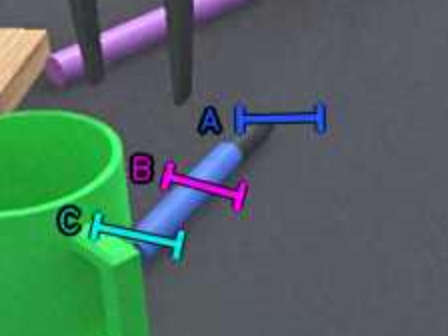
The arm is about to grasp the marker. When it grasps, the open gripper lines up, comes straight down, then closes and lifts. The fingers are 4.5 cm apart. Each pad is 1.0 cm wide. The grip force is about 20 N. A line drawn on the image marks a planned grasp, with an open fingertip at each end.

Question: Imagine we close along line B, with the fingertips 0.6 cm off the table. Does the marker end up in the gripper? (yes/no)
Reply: yes
